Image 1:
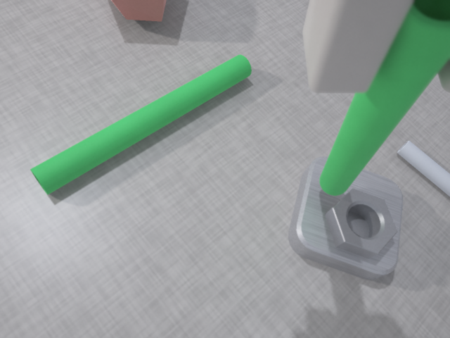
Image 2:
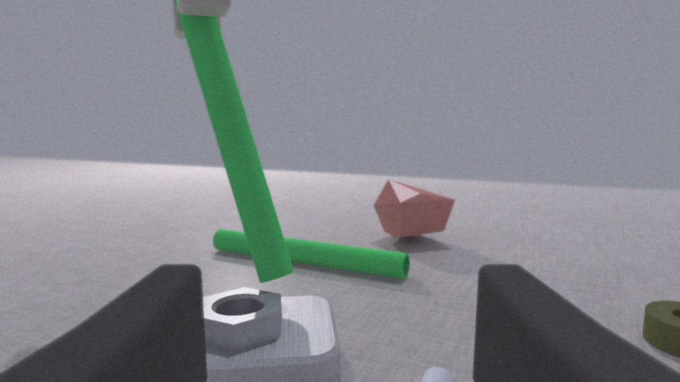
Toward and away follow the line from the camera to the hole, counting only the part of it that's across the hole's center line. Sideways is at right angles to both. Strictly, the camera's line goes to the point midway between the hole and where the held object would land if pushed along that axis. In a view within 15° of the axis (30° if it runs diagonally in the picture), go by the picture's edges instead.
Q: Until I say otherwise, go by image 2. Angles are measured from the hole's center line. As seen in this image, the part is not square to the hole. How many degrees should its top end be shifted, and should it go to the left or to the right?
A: 14 degrees, to the right
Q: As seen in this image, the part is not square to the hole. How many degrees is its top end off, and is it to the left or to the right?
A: 14 degrees, to the left
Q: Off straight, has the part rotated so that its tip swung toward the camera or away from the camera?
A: Toward the camera
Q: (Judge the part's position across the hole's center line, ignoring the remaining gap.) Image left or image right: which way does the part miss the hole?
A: Image right
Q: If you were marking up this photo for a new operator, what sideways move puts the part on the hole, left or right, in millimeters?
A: Left, 14.2 mm
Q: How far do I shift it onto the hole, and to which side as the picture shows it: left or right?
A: 14.2 mm to the left
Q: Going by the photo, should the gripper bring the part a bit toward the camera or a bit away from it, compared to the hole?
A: A bit toward the camera, 17.8 mm.
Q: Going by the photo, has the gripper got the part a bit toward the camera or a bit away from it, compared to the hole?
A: A bit away from the camera, 17.8 mm.
